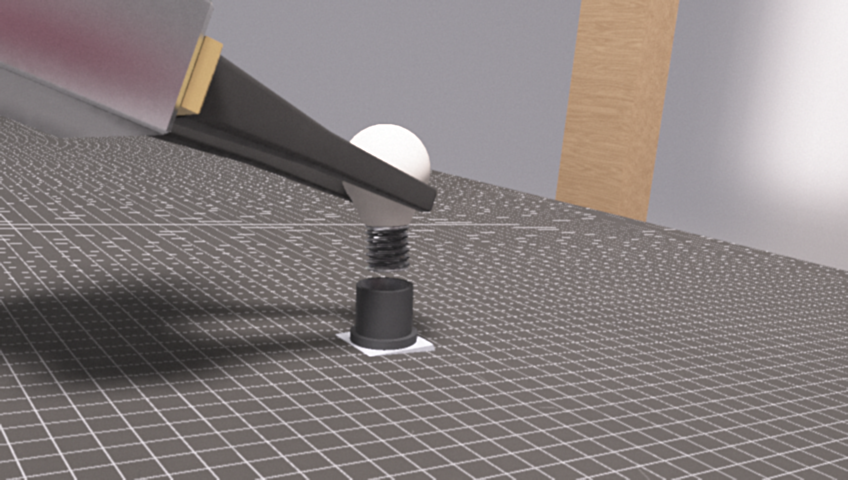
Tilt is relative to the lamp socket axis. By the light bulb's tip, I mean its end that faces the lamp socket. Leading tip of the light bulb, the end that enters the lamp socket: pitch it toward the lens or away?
Away
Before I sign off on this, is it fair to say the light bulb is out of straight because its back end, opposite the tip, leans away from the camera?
Yes
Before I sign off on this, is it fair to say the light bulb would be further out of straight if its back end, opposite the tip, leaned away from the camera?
Yes
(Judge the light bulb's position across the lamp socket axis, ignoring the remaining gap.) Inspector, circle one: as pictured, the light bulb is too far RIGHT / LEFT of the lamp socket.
Right
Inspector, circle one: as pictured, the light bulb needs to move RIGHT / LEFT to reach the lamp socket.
Left
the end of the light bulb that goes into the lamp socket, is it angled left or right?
right
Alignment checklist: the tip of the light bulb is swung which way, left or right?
right
